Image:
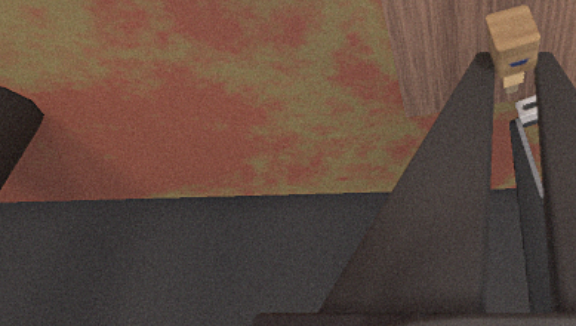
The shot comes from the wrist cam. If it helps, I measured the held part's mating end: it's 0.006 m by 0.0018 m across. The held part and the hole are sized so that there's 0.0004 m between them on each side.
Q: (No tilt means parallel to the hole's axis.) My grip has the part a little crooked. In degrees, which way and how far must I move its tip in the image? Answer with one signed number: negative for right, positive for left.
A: -5°
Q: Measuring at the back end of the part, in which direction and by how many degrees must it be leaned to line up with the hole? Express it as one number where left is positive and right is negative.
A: +5°
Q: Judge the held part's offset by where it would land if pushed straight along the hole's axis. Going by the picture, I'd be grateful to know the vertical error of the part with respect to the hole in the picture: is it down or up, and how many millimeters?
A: Up, 5.3 mm
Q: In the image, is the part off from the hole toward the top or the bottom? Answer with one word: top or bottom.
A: top
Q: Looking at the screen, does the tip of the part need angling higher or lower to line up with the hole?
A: Higher
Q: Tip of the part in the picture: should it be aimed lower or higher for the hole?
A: higher
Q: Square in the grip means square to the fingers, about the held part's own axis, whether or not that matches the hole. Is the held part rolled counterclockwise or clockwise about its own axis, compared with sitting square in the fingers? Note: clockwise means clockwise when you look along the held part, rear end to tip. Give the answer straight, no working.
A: Counterclockwise
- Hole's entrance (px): [529, 105]
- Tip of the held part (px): [511, 91]
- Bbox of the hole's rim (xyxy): [522, 101, 537, 110]
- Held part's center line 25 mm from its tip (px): [511, 67]
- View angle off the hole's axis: 12 degrees
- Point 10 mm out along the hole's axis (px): [528, 100]
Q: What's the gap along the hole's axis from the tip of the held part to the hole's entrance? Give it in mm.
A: Can't tell exactly when looking along the axis: probably 0 to 13 mm. A look from the side would help.
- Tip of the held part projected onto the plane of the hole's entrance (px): [512, 94]
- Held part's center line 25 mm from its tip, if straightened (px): [505, 75]
